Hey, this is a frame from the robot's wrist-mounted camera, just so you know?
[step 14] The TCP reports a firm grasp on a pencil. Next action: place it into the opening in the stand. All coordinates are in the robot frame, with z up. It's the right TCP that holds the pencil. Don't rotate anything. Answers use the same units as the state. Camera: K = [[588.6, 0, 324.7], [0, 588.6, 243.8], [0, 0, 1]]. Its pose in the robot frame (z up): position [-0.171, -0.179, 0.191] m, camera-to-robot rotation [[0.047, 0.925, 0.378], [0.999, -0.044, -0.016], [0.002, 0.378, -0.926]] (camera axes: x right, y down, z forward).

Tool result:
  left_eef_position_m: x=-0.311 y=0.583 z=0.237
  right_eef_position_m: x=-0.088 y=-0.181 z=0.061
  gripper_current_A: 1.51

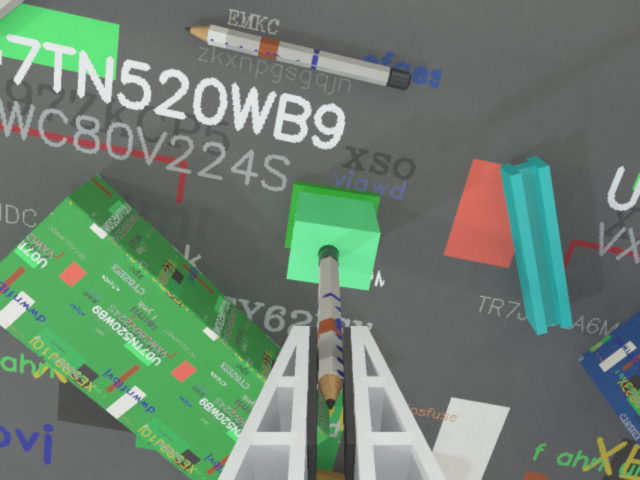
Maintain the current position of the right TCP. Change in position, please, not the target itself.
x=0.000 y=0.000 z=0.000

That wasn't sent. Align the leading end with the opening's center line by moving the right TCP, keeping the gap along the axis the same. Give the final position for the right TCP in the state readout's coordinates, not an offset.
x=-0.088 y=-0.181 z=0.061
